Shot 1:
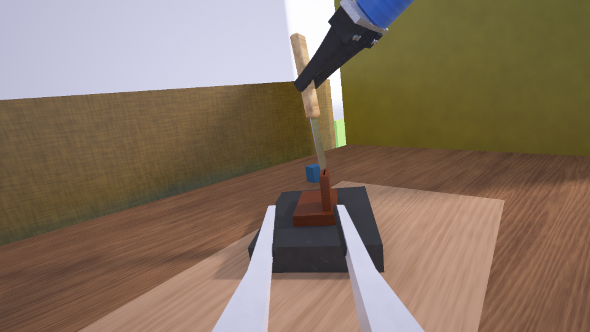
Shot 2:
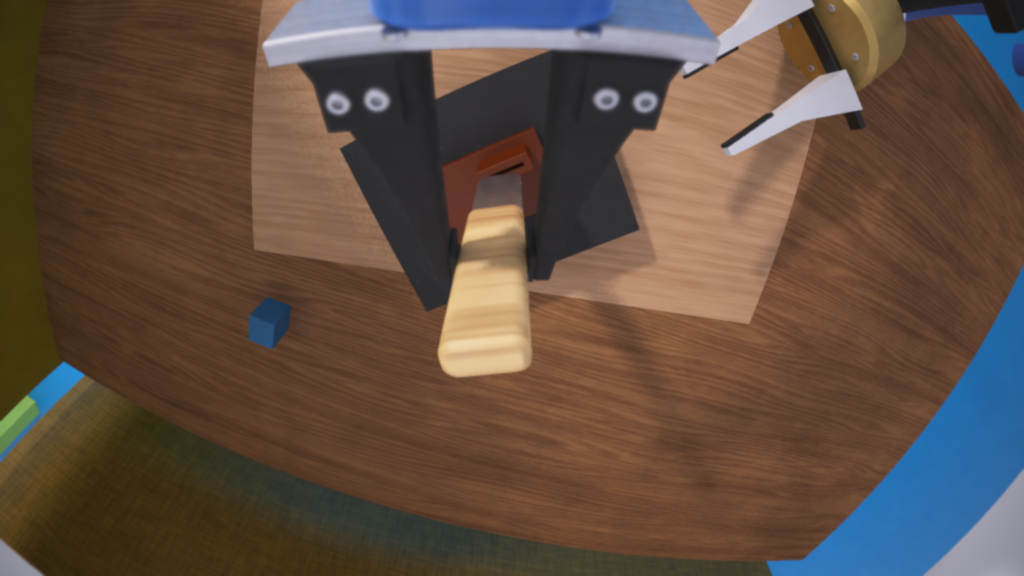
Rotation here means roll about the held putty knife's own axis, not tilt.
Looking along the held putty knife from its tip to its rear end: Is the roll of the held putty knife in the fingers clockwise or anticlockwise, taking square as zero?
Clockwise
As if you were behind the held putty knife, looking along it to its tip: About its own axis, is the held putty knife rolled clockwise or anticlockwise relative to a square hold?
Anticlockwise
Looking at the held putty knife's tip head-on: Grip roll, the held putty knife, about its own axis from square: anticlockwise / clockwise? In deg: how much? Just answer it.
Clockwise, 8°
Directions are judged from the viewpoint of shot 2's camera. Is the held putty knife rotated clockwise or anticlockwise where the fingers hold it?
Anticlockwise
